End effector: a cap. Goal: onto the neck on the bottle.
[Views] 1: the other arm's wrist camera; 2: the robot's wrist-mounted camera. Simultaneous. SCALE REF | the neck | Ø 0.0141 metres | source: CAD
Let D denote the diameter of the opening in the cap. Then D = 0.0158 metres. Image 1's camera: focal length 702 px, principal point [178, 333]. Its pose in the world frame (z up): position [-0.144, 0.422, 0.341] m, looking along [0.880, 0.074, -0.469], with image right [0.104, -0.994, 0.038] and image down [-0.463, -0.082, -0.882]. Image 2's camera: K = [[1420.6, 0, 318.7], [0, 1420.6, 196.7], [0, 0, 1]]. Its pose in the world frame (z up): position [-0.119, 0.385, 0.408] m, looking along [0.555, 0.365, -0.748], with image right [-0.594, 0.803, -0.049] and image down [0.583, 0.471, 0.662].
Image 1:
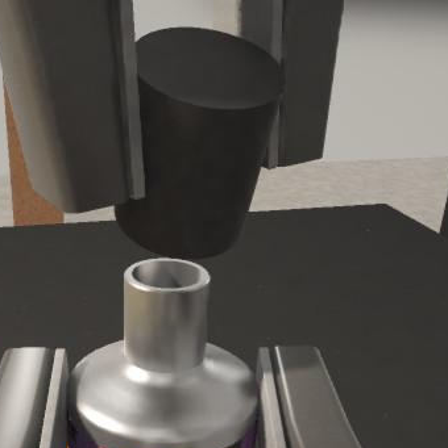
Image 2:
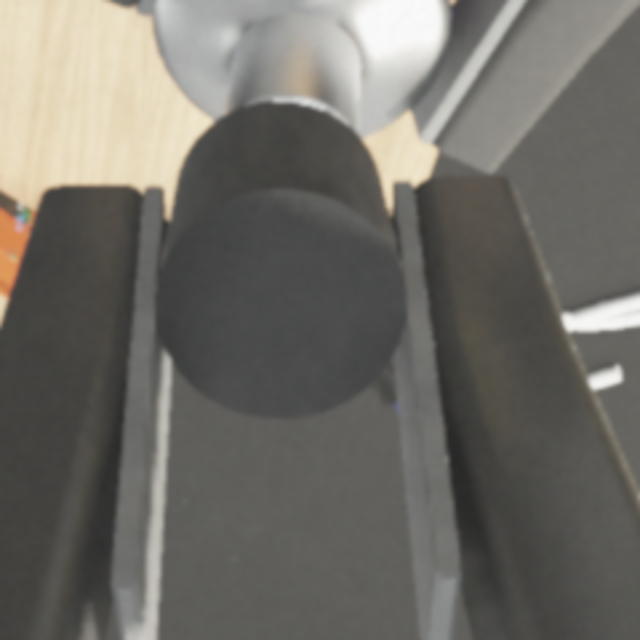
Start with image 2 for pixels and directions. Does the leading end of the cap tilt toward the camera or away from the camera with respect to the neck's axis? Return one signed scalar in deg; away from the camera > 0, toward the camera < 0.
22
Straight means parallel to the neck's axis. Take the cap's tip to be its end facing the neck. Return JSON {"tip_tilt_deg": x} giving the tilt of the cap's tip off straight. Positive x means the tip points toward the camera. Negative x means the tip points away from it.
{"tip_tilt_deg": -22}
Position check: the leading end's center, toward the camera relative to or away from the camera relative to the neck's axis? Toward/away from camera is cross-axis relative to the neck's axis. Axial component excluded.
toward
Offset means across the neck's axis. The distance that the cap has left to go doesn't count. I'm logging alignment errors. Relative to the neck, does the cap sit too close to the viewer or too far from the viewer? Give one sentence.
It sits too close to the viewer.
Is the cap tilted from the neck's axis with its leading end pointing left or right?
left
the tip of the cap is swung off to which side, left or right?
left
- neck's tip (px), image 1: [167, 273]
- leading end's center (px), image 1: [179, 215]
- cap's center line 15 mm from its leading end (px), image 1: [195, 131]
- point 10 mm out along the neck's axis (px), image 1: [169, 215]
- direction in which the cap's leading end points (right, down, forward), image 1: [-0.15, 0.65, 0.74]
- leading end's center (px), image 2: [279, 199]
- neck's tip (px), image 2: [288, 150]
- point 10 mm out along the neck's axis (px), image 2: [281, 216]
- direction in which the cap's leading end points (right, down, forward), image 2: [-0.03, -0.35, 0.94]
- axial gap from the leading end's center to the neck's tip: 10.7 mm
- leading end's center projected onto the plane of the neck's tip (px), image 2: [286, 129]
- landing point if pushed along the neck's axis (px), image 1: [176, 279]
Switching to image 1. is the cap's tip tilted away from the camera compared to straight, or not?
yes
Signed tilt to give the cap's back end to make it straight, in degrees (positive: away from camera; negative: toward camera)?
+21°
